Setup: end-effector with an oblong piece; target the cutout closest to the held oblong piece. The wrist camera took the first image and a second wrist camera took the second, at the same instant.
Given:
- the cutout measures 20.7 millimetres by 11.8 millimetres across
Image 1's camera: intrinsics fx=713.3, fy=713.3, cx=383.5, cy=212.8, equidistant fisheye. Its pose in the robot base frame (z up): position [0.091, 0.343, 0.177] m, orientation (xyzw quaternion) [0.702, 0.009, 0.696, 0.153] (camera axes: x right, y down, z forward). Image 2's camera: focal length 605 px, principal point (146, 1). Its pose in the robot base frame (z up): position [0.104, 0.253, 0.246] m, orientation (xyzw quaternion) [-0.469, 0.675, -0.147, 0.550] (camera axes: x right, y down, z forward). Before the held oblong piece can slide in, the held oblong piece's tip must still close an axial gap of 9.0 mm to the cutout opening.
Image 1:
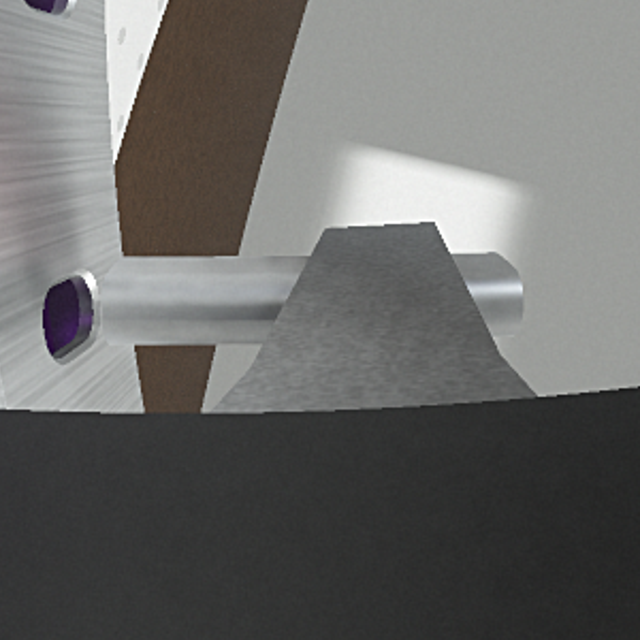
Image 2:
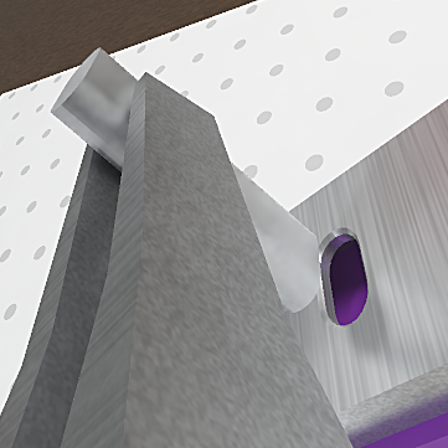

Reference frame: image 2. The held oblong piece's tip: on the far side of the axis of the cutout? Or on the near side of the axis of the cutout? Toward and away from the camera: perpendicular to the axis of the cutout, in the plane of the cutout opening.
Far side

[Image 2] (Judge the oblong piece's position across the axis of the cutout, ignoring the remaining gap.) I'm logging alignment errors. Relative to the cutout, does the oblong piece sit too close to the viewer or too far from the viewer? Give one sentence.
It sits too far from the viewer.

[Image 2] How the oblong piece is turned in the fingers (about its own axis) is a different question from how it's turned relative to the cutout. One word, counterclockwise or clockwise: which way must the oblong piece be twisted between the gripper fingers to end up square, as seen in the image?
counterclockwise

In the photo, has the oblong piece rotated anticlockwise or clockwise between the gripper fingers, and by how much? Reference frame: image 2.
It has rotated 6° clockwise between the fingers.

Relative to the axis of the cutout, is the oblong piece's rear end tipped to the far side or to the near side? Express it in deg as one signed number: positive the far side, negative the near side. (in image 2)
4

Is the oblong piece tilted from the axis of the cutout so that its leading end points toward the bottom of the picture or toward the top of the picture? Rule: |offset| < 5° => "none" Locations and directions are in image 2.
Down

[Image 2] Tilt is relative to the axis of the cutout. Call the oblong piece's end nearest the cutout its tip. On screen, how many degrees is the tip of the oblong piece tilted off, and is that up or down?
9°, down

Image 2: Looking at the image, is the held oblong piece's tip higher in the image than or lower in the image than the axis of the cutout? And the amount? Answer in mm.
3.4 mm lower

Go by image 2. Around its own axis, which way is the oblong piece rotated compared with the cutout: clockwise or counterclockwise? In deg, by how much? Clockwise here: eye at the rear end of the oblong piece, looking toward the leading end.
5° counterclockwise

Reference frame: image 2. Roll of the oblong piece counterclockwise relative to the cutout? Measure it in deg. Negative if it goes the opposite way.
5
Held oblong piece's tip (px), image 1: (116, 299)
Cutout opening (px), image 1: (73, 315)
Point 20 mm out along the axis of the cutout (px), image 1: (185, 312)
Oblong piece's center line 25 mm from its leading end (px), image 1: (270, 298)
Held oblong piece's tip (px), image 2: (299, 270)
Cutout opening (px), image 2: (339, 275)
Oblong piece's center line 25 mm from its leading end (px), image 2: (214, 197)
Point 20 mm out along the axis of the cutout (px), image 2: (269, 232)
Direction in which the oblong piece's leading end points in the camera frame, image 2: [0.74, 0.66, 0.13]
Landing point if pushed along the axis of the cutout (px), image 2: (330, 288)
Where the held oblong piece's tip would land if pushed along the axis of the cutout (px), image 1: (66, 300)

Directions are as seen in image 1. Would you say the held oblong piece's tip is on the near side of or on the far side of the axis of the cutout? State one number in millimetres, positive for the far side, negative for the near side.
-2.4

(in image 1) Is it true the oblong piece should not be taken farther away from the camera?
No
